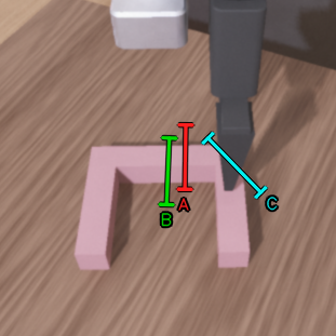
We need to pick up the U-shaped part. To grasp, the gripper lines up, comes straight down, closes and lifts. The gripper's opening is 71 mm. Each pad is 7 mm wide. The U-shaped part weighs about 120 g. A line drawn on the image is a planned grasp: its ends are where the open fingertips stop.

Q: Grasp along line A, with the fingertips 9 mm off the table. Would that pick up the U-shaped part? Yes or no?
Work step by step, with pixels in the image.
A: Open fingertips: (185, 125) and (184, 189)
Way in: clear.
The fingers overlap it by 13 mm from their tips.
Width at the pads: 21 mm
Once gripped, the pads press on it head-on.
Weight: about 120 g
Center of mass: (165, 191), 32 mm horizontally from the middle of where it's gripped
The pads can hold that.
Answer: Yes
